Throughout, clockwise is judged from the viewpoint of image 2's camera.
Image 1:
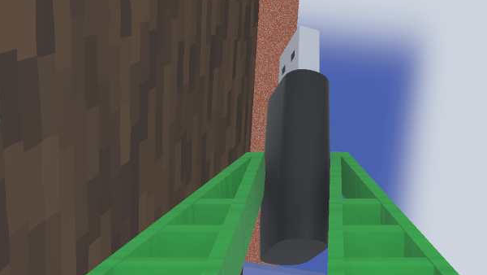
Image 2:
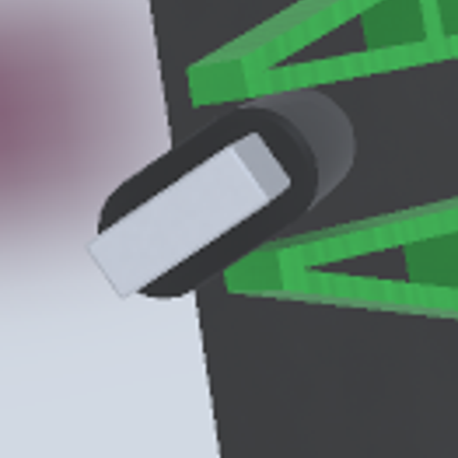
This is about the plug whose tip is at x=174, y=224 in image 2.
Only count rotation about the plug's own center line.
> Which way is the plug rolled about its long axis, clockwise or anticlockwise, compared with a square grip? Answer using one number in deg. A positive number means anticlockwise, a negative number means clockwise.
+24.8
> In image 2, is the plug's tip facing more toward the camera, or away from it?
toward
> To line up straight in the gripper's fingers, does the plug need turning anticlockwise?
no
